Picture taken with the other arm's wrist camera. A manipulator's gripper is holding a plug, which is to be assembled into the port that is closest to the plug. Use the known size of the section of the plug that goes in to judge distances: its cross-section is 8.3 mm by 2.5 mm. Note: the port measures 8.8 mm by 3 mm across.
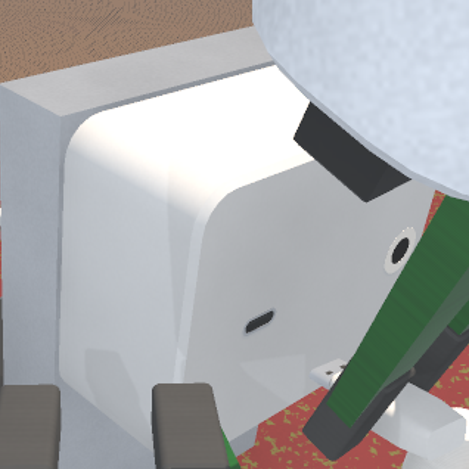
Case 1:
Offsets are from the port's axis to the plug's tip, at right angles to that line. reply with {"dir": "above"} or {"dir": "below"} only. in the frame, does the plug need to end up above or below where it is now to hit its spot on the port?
{"dir": "above"}

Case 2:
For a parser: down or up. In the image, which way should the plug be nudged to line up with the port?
up

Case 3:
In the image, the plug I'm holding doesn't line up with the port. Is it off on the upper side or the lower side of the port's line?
lower

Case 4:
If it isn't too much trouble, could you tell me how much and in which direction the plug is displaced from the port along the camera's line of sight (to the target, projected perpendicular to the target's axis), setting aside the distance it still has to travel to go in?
3.4 mm away from the camera

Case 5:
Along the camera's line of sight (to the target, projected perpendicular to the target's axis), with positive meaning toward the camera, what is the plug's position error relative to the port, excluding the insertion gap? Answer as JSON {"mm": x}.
{"mm": -3.4}

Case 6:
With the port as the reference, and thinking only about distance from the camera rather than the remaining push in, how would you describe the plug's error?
Further from the camera than the target

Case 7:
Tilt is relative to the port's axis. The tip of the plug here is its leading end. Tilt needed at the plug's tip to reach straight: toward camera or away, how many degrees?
Toward, 16°

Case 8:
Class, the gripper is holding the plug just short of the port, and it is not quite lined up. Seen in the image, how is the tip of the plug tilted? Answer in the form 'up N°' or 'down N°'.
down 2°

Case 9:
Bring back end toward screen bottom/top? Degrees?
Toward screen bottom, 2°

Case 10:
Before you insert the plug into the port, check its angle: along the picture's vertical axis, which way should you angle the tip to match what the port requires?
Up
